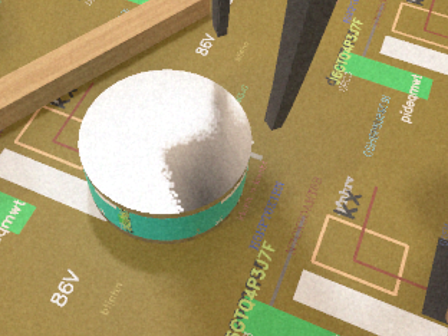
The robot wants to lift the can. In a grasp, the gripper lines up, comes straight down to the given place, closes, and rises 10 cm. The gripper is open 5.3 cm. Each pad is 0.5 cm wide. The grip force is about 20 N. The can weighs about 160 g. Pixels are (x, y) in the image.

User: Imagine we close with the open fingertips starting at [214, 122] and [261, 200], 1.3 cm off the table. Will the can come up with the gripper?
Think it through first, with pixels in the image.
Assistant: Way in: a finger hits the can at [212, 98].
Answer: No
